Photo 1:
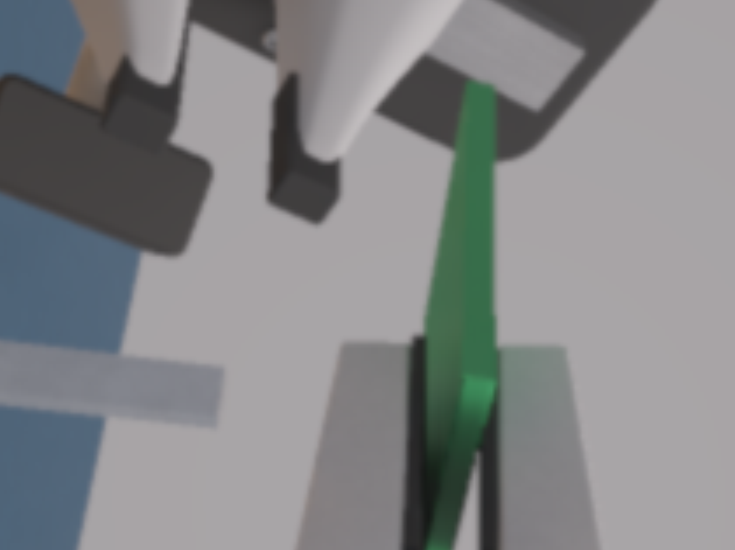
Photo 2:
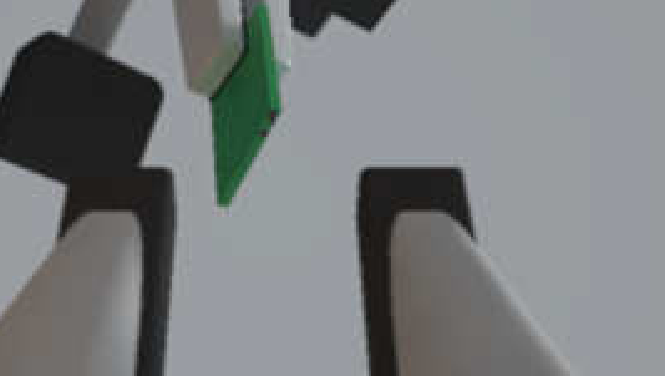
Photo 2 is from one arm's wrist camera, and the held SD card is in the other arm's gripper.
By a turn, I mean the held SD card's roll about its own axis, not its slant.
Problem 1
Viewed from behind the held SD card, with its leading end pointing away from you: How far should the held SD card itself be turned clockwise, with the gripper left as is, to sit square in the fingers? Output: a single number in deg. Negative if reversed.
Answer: -8
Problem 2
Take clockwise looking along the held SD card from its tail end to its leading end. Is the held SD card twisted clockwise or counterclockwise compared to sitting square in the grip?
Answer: clockwise
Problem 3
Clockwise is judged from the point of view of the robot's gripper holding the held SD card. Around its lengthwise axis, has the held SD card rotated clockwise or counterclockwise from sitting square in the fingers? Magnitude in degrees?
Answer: clockwise, 8 degrees
